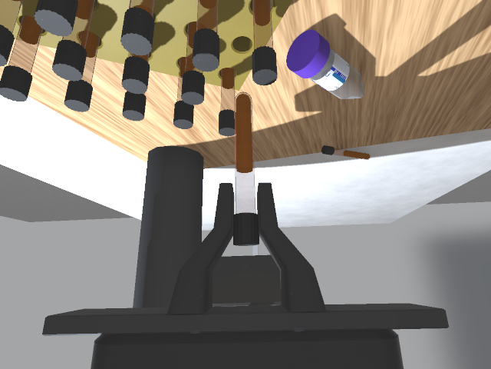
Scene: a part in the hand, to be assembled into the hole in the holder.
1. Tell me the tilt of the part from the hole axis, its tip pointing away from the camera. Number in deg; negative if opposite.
+1
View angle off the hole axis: 46°
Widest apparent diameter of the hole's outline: 20 px
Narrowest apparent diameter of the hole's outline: 15 px
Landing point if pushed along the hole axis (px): [242, 36]
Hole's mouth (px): [242, 45]
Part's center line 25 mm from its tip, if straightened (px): [243, 141]
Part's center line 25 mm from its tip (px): [244, 140]
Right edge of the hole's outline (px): [252, 45]
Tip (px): [243, 93]
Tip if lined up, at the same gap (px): [243, 101]

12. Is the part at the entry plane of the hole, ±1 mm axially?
No

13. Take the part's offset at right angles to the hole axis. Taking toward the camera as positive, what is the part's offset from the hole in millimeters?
6.2 mm
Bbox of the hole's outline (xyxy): [232, 37, 252, 52]
